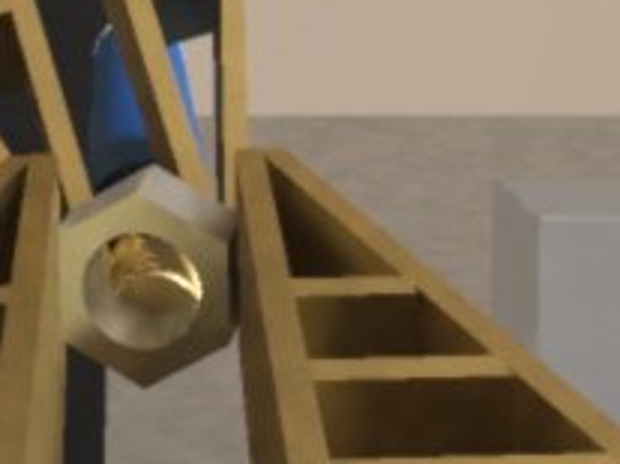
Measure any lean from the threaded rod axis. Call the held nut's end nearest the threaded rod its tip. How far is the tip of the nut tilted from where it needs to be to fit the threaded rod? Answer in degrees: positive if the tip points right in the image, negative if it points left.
+12°
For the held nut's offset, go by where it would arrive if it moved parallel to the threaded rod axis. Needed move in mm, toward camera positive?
-5 mm
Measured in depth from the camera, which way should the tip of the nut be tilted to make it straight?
Away from the camera
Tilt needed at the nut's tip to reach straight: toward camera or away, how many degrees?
Away, 4°
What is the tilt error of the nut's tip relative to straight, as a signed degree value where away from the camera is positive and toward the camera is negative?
-4°
